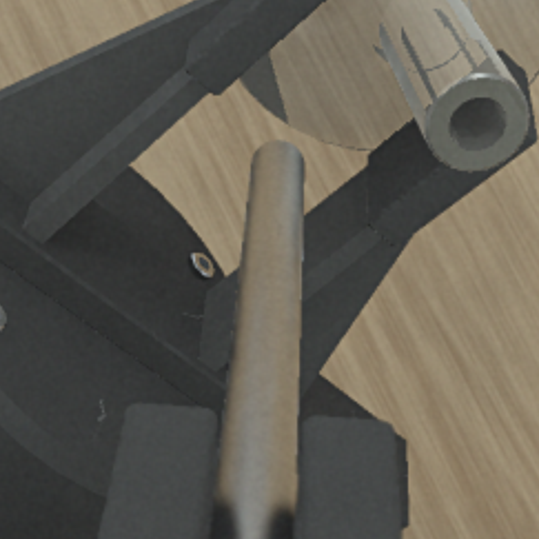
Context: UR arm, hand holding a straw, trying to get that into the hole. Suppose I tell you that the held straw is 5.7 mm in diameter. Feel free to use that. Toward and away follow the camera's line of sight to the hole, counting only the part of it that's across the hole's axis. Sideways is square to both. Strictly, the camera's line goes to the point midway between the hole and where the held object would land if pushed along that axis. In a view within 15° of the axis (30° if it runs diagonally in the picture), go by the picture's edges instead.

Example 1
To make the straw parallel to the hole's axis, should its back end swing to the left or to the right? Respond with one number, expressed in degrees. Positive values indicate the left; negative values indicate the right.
-6
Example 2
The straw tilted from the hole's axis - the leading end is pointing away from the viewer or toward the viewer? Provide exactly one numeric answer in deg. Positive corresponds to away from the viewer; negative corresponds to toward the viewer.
4
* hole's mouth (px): (477, 124)
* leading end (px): (277, 165)
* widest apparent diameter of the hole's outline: 59 px
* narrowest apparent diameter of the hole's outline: 52 px
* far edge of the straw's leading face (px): (287, 188)
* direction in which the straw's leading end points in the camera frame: [0.05, -0.48, 0.88]
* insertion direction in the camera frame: [-0.08, -0.50, 0.86]
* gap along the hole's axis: 6 mm
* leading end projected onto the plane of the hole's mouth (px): (272, 142)
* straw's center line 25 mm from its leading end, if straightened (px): (306, 281)
